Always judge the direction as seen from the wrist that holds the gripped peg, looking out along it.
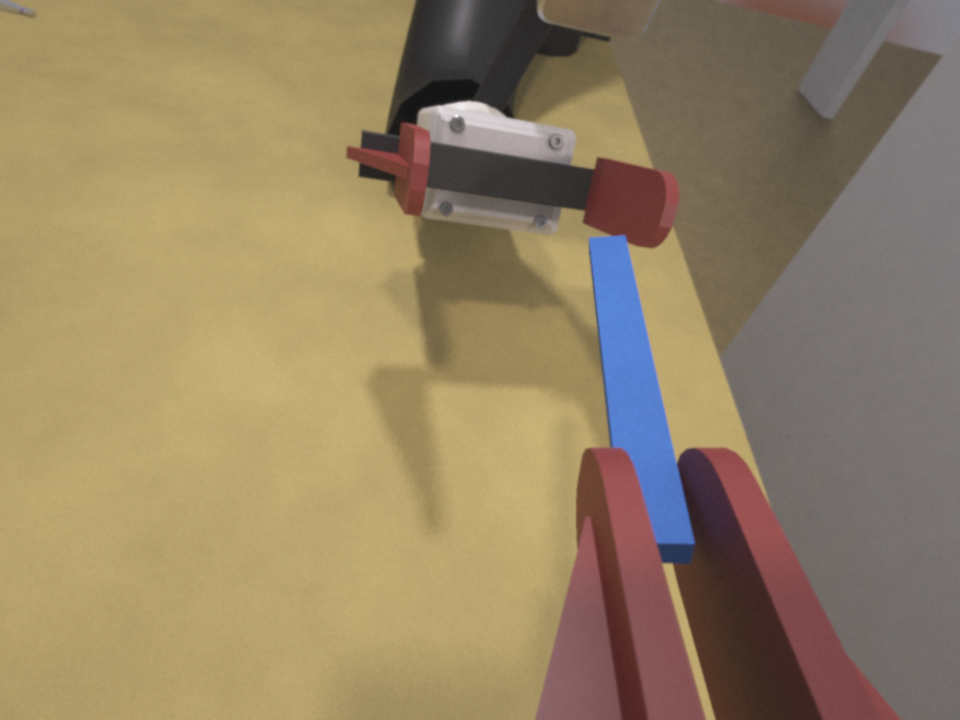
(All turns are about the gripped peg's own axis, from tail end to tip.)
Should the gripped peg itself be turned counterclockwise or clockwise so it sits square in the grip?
clockwise

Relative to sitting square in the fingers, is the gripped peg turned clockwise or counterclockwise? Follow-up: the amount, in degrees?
counterclockwise, 7°
